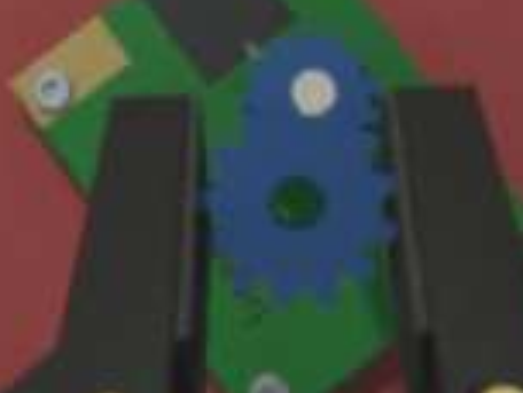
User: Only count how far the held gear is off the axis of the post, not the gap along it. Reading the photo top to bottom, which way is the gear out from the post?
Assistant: Toward the bottom
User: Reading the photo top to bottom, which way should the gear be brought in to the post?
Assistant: Toward the top
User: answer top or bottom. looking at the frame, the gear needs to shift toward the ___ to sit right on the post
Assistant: top
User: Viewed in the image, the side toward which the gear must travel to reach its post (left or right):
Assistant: Right
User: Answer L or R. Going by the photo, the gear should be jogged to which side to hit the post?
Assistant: R
